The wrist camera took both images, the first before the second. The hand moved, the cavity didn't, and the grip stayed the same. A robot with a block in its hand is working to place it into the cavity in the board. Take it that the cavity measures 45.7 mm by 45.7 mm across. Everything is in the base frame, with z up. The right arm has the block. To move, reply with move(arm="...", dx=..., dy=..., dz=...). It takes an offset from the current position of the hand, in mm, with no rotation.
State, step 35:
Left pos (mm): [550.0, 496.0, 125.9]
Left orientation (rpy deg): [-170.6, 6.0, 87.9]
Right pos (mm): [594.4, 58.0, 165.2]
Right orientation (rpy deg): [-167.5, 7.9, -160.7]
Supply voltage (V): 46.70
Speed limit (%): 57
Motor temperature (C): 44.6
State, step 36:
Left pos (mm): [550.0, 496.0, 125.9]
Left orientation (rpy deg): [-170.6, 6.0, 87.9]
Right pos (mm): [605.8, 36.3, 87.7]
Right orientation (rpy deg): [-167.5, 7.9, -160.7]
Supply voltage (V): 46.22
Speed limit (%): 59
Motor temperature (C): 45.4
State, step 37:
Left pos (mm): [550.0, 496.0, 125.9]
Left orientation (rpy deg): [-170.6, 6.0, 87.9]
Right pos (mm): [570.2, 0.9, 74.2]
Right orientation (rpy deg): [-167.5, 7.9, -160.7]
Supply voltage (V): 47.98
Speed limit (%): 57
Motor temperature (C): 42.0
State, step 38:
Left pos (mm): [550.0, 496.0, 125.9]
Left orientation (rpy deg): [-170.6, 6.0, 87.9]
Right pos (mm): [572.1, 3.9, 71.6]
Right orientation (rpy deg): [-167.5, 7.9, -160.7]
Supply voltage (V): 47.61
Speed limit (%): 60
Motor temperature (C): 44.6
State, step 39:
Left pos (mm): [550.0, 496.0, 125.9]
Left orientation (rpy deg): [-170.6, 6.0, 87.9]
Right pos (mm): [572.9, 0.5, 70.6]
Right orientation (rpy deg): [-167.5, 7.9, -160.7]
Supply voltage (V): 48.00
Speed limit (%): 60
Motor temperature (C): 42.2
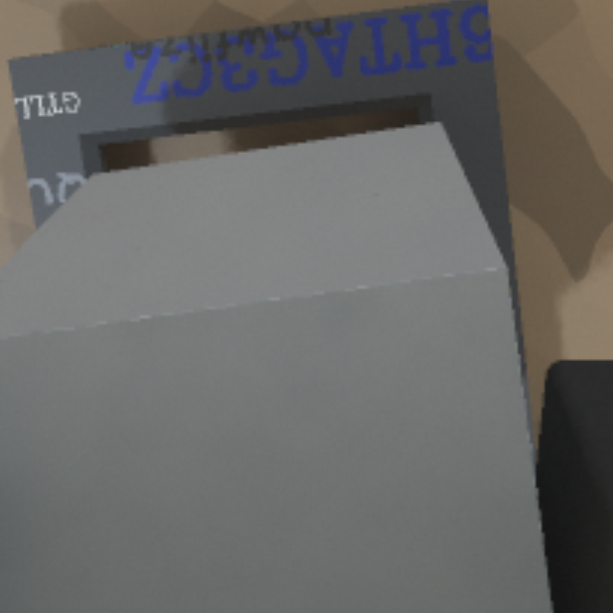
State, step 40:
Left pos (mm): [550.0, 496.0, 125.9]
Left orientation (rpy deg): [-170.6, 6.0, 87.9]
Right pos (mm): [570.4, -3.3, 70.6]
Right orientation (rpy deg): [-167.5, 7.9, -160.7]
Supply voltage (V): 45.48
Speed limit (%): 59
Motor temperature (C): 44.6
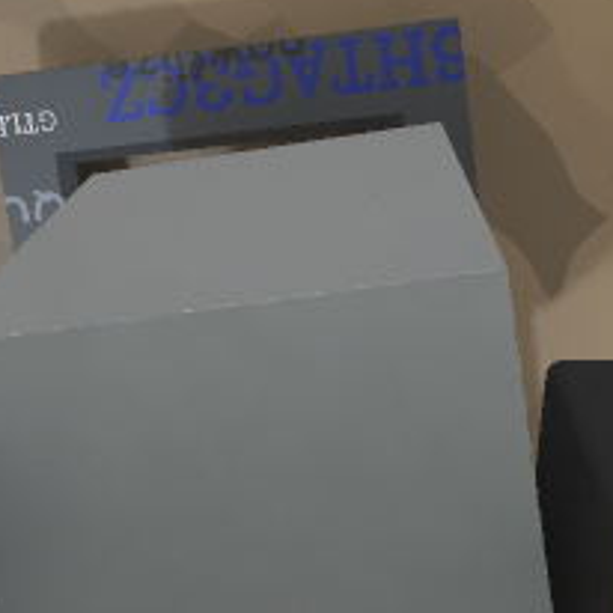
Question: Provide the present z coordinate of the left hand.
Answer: 125.9
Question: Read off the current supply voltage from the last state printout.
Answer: 45.48 V
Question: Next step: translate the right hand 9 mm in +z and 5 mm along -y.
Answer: move(arm="right", dx=0.0, dy=-5.0, dz=9.0)
